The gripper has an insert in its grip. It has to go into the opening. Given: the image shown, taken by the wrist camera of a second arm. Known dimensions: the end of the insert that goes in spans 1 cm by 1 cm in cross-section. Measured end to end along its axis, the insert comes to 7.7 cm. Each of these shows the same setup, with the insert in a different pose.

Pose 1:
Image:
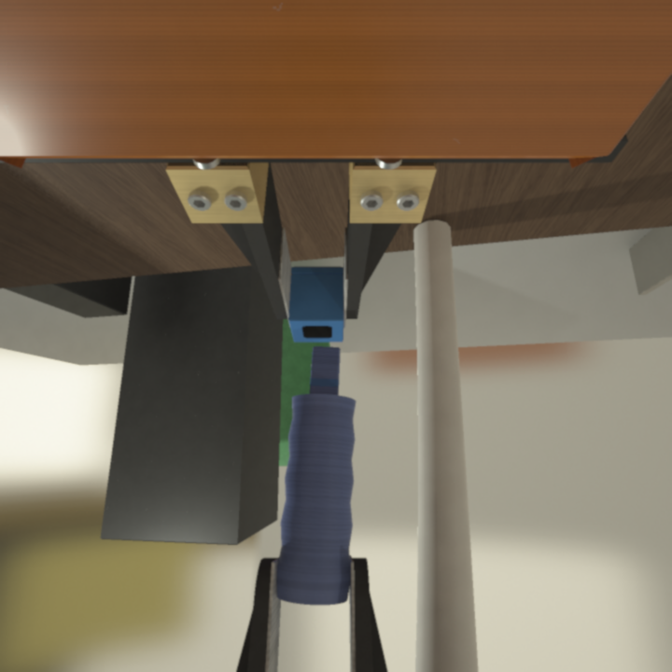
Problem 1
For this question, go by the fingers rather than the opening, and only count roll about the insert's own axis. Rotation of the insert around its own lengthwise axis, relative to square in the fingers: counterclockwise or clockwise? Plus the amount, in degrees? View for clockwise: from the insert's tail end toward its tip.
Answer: 0°
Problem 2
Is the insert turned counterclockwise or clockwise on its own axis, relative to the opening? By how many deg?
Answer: 0°
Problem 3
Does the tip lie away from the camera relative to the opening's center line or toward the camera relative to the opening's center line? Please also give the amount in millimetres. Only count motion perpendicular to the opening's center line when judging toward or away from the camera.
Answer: 2 mm toward
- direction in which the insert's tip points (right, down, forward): [0.05, -0.92, 0.38]
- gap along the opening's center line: 9 mm

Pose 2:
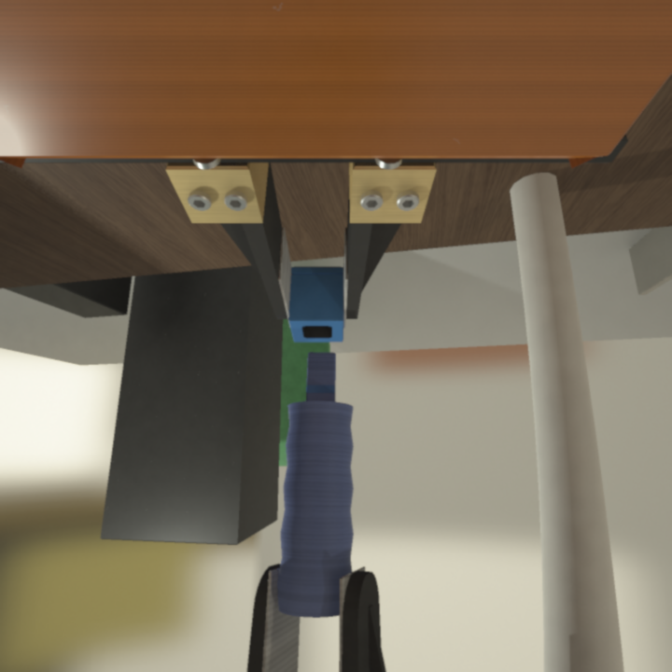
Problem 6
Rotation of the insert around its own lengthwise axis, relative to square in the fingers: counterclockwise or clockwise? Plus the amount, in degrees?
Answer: 23° clockwise
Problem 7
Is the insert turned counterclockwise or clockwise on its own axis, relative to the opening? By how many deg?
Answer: 1° clockwise
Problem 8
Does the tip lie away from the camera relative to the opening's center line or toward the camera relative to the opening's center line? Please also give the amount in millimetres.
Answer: 3 mm toward
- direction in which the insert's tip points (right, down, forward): [0.02, -0.93, 0.38]
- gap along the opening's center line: 11 mm

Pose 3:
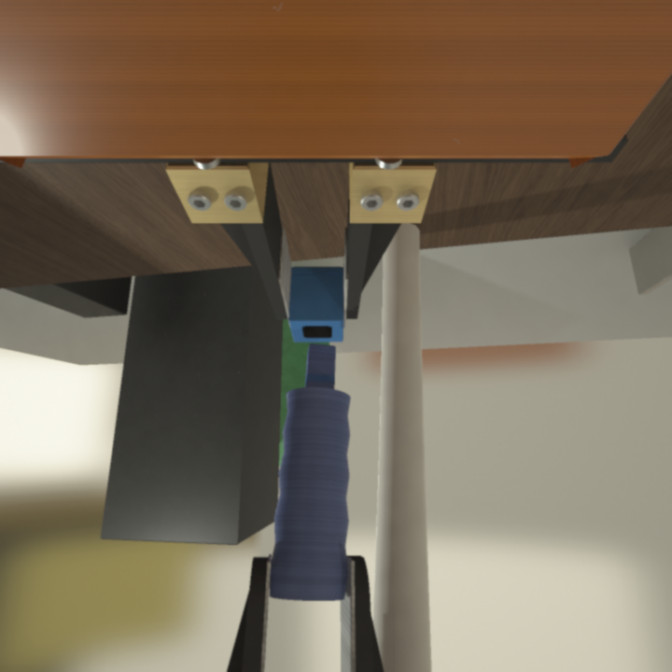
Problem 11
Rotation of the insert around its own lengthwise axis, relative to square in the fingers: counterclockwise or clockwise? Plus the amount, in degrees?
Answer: 0°
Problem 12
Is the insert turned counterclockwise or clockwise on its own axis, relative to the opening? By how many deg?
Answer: 8° clockwise
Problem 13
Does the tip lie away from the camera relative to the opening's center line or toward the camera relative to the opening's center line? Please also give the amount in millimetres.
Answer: 0 mm
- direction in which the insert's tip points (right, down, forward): [0.03, -0.87, 0.49]
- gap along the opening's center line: 8 mm

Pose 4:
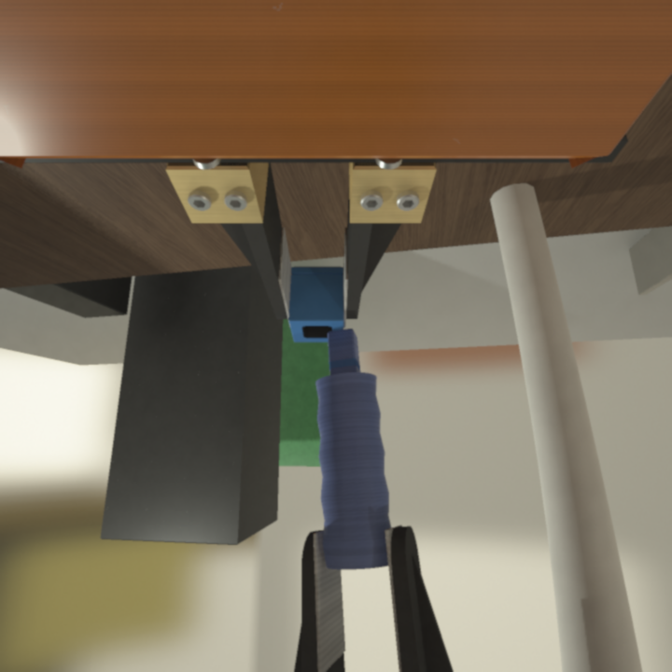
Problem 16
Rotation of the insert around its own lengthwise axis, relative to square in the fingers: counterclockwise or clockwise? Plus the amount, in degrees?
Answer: 7° clockwise
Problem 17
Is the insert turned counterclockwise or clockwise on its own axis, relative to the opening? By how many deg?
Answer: 14° counterclockwise
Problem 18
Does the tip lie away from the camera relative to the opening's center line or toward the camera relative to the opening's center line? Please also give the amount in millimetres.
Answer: 1 mm away
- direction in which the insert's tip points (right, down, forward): [-0.06, -0.91, 0.40]
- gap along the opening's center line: 1 mm

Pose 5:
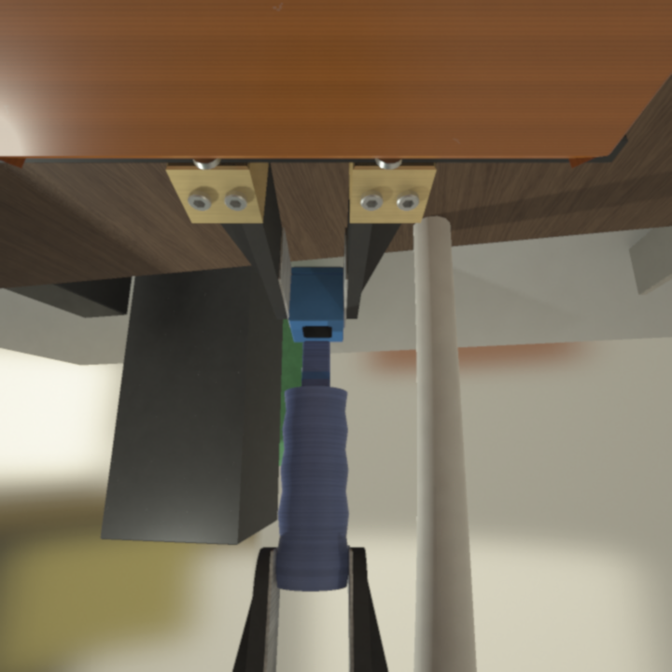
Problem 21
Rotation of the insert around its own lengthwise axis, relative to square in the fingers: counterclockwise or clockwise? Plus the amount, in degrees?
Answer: 0°
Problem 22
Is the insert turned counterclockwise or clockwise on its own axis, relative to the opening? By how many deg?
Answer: 0°
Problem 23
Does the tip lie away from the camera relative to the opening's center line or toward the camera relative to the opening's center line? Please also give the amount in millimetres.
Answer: 0 mm
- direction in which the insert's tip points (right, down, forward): [0.00, -0.91, 0.41]
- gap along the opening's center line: 6 mm

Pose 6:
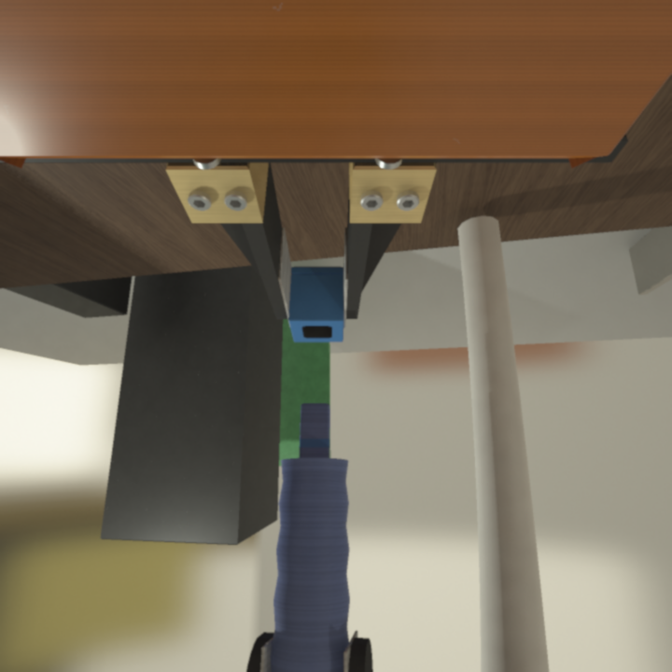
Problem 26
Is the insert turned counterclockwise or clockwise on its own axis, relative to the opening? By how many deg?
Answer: 0°
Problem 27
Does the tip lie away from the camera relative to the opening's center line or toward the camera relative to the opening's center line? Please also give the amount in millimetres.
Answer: 0 mm
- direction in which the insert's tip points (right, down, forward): [0.00, -0.92, 0.40]
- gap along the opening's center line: 29 mm

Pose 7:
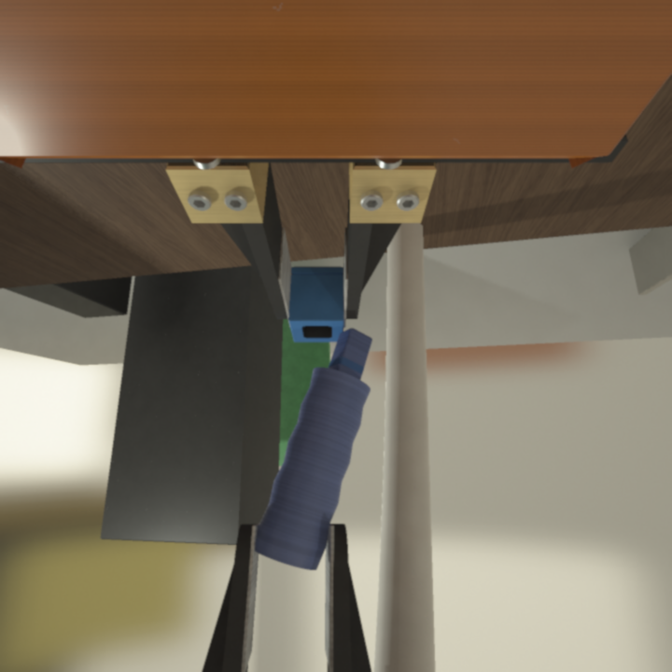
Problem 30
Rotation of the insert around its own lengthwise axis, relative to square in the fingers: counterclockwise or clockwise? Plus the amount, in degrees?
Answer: 23° clockwise
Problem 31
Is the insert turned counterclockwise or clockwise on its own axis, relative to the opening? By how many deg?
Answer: 29° clockwise
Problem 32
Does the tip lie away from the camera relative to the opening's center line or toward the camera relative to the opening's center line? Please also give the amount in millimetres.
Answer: 1 mm toward
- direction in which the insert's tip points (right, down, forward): [0.30, -0.87, 0.39]
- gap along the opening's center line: 2 mm

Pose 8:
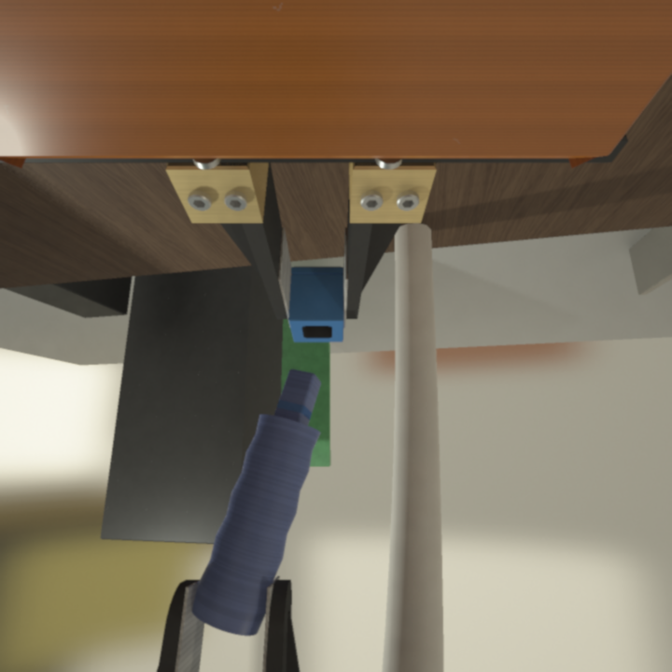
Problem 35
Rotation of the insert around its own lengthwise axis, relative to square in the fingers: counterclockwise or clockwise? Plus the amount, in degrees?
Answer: 13° counterclockwise
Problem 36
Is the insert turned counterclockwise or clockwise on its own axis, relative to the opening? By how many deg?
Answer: 13° counterclockwise
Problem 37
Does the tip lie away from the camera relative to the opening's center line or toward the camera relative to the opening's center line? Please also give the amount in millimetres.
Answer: 1 mm away
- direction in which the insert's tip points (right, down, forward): [0.28, -0.88, 0.38]
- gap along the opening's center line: 17 mm
